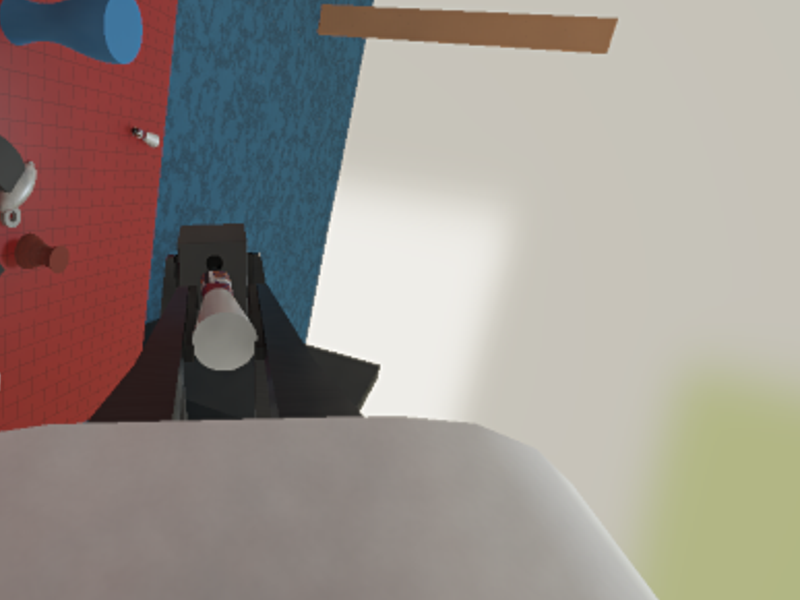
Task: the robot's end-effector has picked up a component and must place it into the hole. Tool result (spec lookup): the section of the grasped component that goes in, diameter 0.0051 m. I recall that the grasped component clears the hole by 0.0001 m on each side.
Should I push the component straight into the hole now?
Not yet. Swing the component's back end 3° left, pivoting on its tip. Then guide it straight in.
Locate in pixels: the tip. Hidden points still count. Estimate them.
[214, 276]
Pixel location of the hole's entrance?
[214, 263]
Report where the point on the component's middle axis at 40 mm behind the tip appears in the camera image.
[224, 337]
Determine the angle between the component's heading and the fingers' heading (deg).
6°
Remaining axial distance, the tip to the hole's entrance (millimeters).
11.2 mm
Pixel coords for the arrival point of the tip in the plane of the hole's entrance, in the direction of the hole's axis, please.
[214, 263]
